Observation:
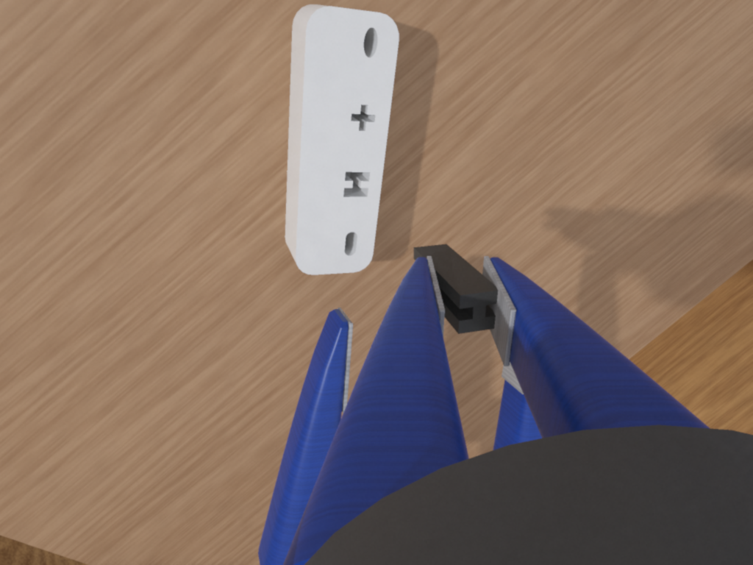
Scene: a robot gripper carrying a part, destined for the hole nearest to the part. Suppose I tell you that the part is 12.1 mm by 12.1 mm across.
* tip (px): (429, 261)
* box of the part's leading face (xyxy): [413, 244, 446, 279]
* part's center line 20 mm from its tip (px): (450, 283)
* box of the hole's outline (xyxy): [343, 171, 369, 196]
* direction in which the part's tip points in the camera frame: [-0.25, -0.38, 0.89]
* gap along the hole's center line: 84.0 mm
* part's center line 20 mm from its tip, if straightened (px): (456, 288)
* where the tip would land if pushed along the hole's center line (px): (356, 186)
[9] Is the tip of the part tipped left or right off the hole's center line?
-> right
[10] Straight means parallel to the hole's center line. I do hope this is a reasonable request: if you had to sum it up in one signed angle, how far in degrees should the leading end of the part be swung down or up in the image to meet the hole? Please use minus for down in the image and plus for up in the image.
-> +7°
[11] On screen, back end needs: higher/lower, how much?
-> Lower, 7°
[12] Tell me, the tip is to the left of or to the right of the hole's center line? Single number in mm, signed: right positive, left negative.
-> -0.2
